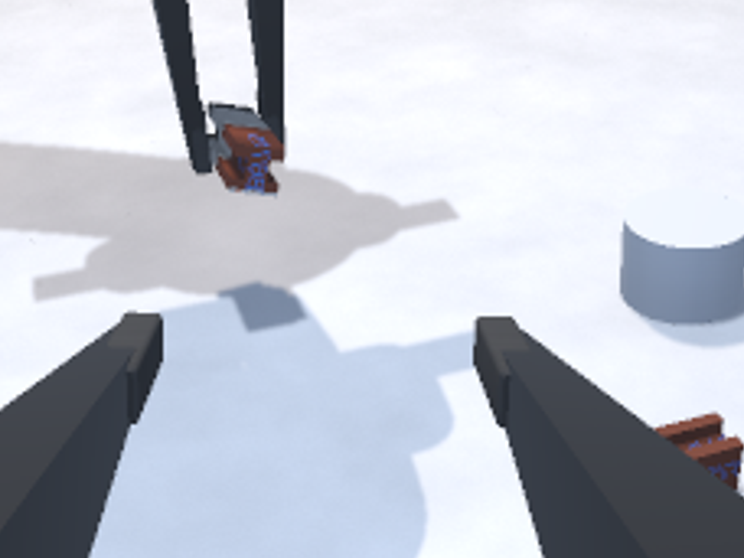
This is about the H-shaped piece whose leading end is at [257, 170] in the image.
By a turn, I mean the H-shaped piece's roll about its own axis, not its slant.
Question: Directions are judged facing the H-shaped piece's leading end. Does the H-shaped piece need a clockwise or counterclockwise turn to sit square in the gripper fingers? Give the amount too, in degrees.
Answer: Counterclockwise, 18°
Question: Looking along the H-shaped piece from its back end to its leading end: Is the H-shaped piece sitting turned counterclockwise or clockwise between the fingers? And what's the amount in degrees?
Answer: Counterclockwise, 18°
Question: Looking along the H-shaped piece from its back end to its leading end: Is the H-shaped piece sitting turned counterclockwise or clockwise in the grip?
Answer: Counterclockwise
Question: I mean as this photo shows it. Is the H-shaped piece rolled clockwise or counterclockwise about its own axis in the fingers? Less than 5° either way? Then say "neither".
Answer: Clockwise
